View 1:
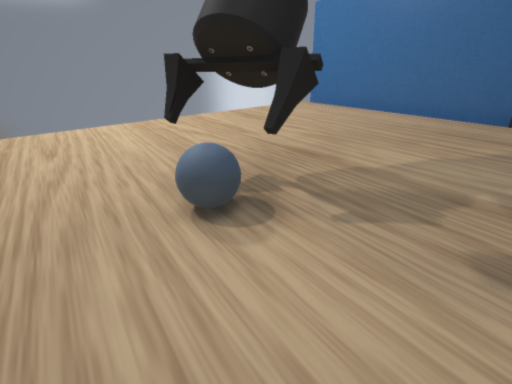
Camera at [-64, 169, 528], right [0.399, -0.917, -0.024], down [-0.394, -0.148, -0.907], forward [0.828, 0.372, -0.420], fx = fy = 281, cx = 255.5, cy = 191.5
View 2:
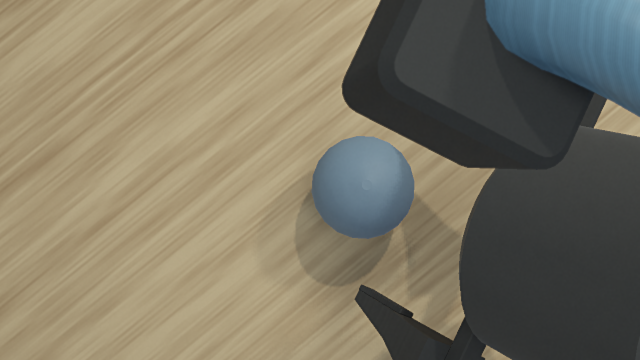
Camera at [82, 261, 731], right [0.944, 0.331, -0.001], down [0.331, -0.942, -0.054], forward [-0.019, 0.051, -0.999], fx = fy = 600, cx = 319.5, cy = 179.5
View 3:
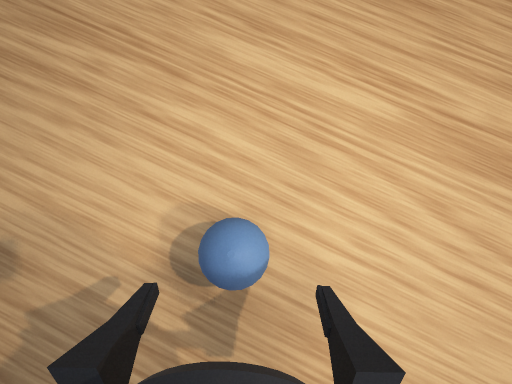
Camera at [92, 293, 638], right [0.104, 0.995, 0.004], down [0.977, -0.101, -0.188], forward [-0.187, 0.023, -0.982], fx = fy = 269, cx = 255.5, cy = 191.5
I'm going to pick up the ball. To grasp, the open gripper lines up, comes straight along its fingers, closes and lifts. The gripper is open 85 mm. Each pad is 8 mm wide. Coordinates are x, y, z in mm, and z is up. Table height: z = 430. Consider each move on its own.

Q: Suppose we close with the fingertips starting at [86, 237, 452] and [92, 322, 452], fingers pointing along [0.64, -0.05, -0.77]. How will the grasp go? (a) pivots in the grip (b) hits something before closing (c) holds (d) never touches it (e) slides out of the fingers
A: c

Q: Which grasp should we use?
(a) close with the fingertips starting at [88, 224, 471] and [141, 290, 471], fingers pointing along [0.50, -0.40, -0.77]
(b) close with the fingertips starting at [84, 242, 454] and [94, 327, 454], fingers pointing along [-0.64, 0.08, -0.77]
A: (b)

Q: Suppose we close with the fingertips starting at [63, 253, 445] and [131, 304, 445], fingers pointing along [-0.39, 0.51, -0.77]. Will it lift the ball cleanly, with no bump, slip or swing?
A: Yes

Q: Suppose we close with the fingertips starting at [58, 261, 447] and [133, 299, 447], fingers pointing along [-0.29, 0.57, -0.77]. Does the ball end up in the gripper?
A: Yes.

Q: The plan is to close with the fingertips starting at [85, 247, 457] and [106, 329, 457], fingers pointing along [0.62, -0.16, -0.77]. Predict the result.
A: It's held firmly, and lifts cleanly.

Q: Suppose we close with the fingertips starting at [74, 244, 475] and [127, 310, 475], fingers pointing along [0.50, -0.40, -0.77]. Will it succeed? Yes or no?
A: No

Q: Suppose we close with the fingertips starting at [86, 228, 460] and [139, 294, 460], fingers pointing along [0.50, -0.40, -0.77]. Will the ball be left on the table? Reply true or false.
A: true

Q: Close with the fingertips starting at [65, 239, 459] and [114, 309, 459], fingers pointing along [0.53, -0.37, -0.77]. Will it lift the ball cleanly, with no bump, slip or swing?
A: Yes
